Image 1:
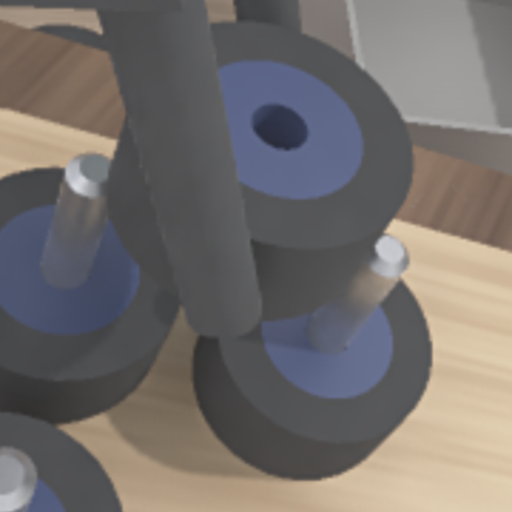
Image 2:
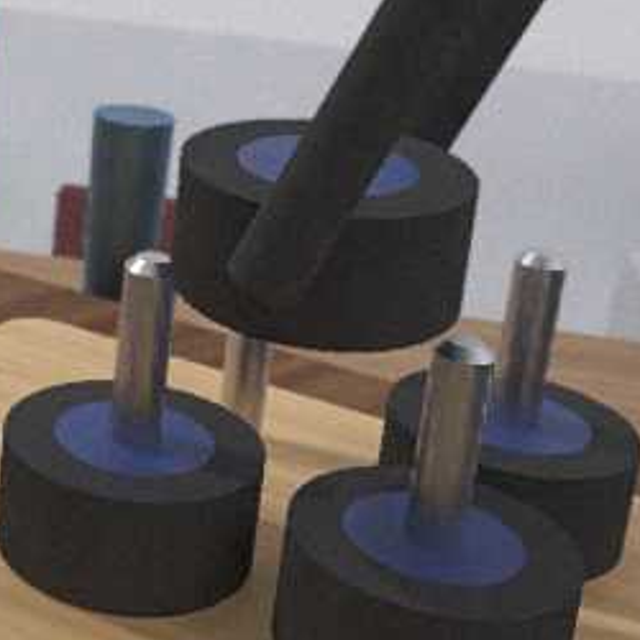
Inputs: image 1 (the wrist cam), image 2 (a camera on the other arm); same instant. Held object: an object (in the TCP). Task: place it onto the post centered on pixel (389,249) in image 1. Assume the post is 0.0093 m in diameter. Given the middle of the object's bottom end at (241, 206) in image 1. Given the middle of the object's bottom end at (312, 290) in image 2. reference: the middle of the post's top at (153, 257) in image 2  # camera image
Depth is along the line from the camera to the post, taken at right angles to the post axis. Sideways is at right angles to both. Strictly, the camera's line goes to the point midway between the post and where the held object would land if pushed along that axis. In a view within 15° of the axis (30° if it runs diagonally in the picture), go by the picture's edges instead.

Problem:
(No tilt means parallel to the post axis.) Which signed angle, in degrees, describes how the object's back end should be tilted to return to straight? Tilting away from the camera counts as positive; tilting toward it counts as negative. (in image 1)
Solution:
-3.1°

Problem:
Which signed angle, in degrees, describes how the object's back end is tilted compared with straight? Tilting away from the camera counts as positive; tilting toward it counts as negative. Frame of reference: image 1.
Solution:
+3.1°
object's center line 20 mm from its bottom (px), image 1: (276, 134)
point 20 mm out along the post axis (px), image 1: (434, 189)
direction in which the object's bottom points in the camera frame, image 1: [-0.38, 0.62, 0.69]
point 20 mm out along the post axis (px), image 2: (165, 145)
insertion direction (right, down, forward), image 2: [-0.08, 0.96, 0.26]
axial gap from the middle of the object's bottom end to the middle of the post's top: 1 mm
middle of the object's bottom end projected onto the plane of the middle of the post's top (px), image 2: (311, 298)
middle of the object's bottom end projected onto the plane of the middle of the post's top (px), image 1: (239, 210)

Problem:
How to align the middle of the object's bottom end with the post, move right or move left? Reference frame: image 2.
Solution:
left

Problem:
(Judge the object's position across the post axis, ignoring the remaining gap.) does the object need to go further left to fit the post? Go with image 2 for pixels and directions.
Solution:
yes

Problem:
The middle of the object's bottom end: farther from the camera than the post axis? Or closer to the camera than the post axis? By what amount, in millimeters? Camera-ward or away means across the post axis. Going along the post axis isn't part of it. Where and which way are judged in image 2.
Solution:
closer, 10 mm
